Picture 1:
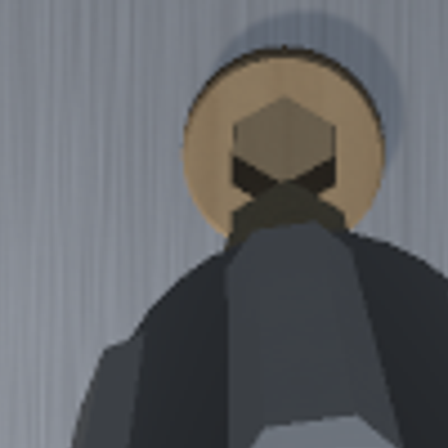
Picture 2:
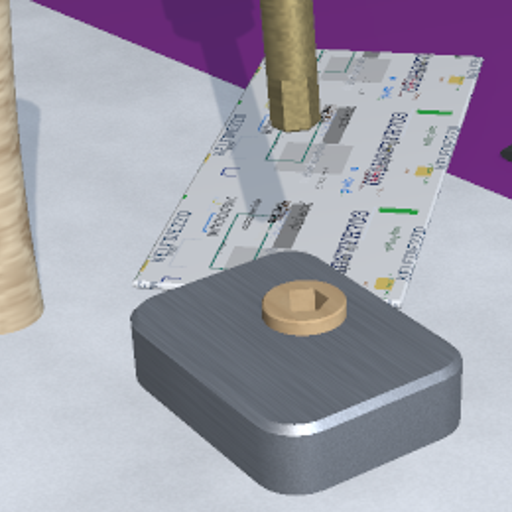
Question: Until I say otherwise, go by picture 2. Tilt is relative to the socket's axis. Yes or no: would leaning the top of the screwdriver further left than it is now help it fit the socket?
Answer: no
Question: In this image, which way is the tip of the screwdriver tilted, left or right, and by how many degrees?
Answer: Right, 3 degrees
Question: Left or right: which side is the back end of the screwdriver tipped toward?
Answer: Left
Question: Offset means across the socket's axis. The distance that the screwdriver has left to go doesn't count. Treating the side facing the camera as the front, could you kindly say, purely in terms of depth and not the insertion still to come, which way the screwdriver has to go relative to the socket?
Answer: Toward the front
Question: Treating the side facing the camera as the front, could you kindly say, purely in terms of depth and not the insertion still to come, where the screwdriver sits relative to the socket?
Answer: Behind it
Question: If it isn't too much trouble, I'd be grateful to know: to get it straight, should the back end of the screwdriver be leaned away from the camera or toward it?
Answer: Toward
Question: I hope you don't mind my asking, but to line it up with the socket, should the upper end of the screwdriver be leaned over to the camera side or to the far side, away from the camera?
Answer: Camera side
